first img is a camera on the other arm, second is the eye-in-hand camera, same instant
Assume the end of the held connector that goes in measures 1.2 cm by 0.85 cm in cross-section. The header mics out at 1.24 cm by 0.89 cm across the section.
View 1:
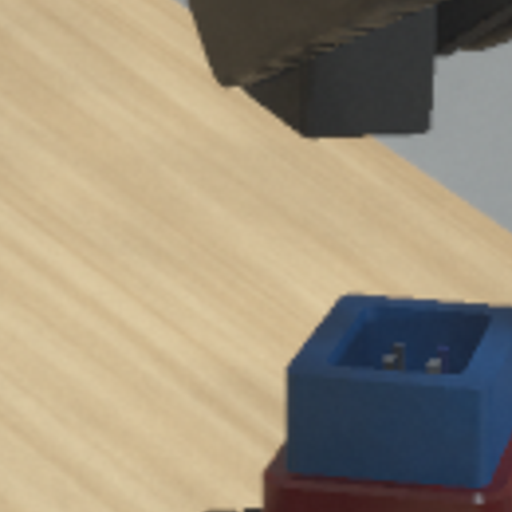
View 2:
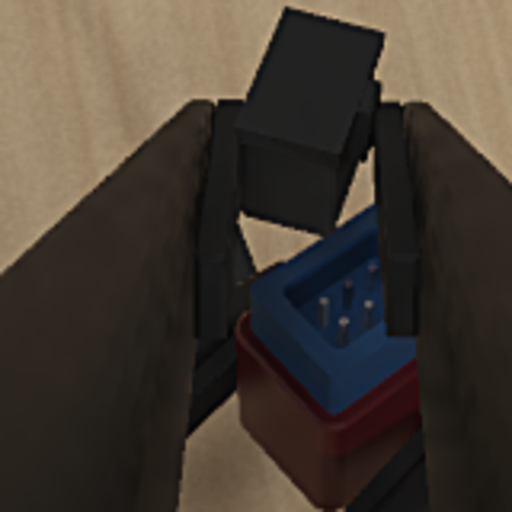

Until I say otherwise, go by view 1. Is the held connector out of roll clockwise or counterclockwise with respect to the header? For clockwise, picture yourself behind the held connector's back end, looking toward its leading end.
counterclockwise
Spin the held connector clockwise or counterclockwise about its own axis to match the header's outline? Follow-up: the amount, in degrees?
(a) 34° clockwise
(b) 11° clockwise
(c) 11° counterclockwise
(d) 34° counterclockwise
a
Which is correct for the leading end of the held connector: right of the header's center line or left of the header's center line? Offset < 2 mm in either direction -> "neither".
left
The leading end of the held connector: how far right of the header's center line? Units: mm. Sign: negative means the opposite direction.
-5
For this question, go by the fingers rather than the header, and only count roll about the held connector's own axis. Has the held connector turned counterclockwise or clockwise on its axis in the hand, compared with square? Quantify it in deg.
clockwise, 17°
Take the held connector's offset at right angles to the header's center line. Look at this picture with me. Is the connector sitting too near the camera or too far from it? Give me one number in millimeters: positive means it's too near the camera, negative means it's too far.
+2 mm
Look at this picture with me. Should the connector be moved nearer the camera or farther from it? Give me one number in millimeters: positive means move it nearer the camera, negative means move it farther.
-2 mm
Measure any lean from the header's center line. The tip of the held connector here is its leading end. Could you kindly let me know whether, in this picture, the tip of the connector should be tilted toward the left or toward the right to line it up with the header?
The tip should be tilted toward the right.
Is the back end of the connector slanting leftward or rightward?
It slants rightward.
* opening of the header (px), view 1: (412, 338)
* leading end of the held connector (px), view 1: (334, 112)
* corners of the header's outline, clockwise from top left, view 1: (366, 304), (495, 314), (461, 376), (322, 365)
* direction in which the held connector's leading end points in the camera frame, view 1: [-0.10, 0.93, 0.35]
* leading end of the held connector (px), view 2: (305, 174)
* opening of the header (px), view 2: (358, 285)
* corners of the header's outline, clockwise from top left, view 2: (277, 290), (378, 221), (438, 280), (337, 352)
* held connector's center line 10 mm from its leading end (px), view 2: (309, 107)
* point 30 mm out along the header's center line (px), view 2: (370, 85)
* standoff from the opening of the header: 16 mm
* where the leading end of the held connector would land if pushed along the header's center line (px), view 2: (303, 272)
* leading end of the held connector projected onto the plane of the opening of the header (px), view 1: (334, 349)
